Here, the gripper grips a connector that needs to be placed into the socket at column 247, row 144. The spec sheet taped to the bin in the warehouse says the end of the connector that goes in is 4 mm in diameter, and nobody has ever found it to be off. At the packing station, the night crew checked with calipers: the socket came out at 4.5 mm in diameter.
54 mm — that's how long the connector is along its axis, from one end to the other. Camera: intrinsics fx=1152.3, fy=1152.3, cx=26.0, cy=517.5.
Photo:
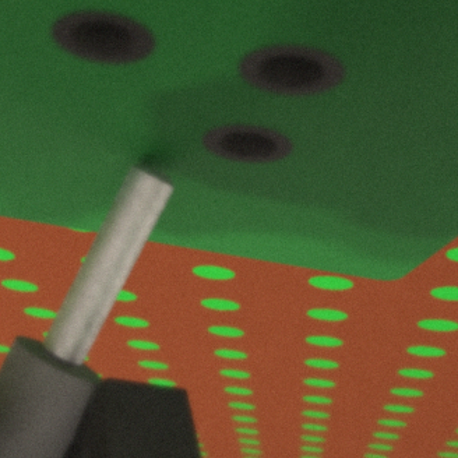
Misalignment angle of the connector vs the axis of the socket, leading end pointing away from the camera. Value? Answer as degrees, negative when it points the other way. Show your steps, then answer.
If it were straight, the connector would be seen about 69° from end-on
It's seen about 91° from end-on
Its tail end leans 91 - 69 = 22° farther from the camera, so its leading end points closer to the camera
Answer: -22
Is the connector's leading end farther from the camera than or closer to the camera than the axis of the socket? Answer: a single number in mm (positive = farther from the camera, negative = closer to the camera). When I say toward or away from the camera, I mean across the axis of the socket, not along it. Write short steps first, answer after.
Leading end at (156, 169), socket at (247, 144)
Gap along the axis ≈ 0.8 mm
Pushed straight in, it lands at (158, 160)
Its miss has a component of 26.7 px farther from the camera
Scale that way ≈ 4.92 px/mm
Offset = 26.7 / 4.92 = 5.4 mm
Answer: 5.4
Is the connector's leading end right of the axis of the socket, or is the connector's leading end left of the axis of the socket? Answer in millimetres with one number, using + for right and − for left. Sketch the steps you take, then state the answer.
Leading end at (156, 169), socket at (247, 144)
Gap along the axis ≈ 0.8 mm
Pushed straight in, it lands at (158, 160)
Its miss has a component of 85.8 px left
Scale that way ≈ 12.39 px/mm
Offset = 85.8 / 12.39 = 6.9 mm
Answer: -6.9
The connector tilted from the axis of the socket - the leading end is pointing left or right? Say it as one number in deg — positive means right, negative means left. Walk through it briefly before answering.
Leading end at (156, 169)
20 mm back along its center line: (49, 379)
If it were straight, that would be at (120, 403)
The difference has a component of 79.6 px left
At about 11.61 px/mm, that's 79.6 / 11.61 = 6.9 mm
Its tail end leans asin(6.9 / 20) = 20° that way, so its leading end points right
Answer: 20
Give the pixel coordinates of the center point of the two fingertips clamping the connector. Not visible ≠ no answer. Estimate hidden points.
(13, 419)
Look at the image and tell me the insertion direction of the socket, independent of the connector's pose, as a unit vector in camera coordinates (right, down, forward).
[0.16, -0.99, 0.07]
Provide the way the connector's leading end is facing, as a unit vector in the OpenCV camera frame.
[0.44, -0.84, -0.32]
